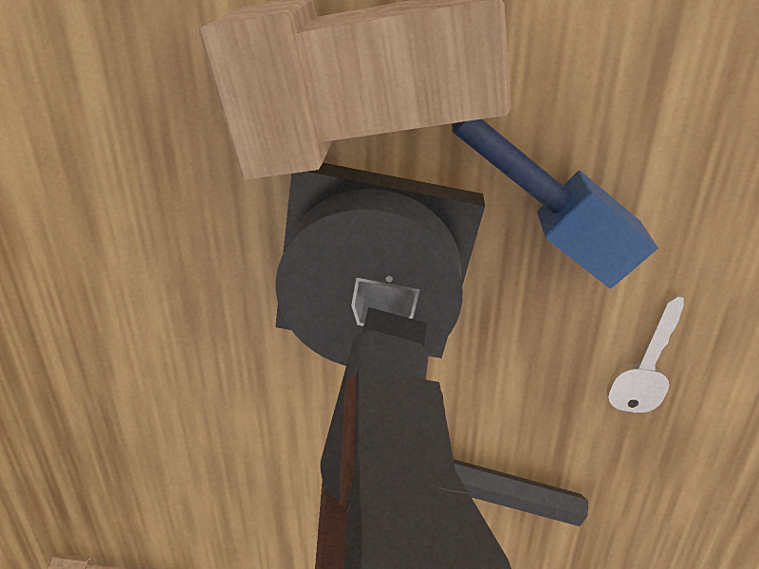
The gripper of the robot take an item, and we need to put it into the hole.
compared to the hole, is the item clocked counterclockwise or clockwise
clockwise
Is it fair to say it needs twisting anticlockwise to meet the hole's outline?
Yes
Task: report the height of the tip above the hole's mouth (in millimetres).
11.7 mm
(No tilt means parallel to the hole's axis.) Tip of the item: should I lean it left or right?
Left.
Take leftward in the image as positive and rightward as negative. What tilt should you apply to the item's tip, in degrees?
3°
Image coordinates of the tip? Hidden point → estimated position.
x=391, y=334
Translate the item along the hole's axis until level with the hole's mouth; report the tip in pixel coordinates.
x=394, y=312
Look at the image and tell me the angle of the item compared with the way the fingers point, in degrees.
8 degrees
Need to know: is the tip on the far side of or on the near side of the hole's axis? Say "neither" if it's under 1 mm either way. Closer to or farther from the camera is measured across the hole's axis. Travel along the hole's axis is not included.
far side
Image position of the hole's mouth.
x=383, y=306
